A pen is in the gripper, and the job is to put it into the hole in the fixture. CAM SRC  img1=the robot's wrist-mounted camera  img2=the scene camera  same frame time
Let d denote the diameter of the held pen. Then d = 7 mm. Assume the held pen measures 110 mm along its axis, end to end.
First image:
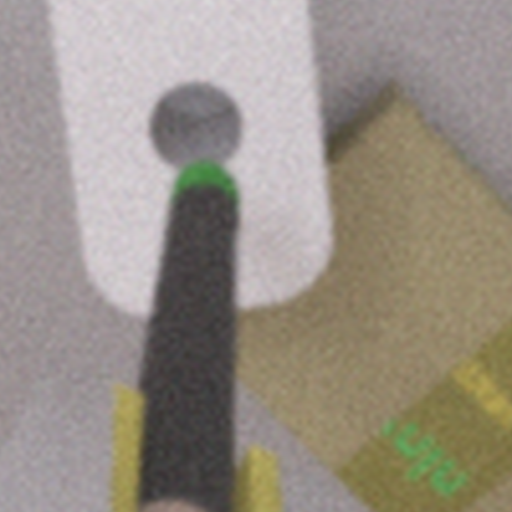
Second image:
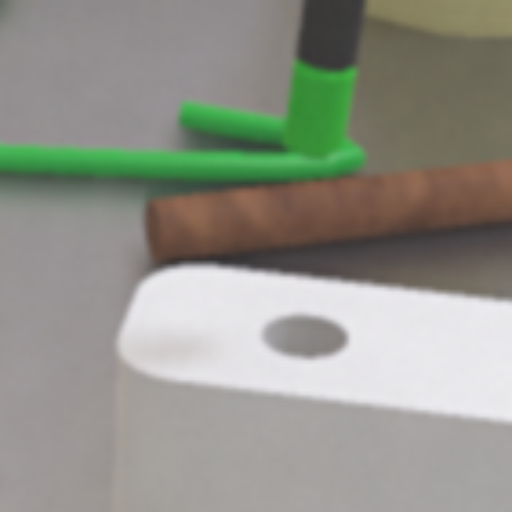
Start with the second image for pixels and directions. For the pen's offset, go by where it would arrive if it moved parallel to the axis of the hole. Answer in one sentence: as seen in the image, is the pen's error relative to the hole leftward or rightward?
Its error is leftward.
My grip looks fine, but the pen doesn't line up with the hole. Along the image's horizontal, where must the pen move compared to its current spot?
To the right of it.
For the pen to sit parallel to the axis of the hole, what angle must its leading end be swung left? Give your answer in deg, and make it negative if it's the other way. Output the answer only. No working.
-5
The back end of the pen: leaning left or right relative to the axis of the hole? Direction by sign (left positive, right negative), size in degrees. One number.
-5
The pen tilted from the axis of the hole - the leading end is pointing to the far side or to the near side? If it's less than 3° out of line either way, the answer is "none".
none
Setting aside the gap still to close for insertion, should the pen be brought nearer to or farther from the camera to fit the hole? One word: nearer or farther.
farther
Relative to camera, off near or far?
Near
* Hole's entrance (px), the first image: (196,128)
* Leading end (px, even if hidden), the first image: (205,193)
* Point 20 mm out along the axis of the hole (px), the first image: (194,176)
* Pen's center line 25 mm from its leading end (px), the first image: (200,249)
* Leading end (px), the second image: (311,149)
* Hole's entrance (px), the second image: (305,336)
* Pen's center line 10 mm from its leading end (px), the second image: (324,67)
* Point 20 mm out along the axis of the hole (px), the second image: (315,182)
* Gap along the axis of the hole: 24.4 mm
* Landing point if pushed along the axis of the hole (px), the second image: (298,339)
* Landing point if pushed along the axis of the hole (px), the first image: (206,132)
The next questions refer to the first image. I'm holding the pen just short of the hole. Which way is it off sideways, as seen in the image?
Right.
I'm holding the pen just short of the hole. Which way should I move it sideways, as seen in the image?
Left.
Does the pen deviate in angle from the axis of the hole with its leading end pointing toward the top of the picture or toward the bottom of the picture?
Down
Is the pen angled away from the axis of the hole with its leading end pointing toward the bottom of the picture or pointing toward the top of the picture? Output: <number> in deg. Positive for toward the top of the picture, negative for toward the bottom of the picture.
-5
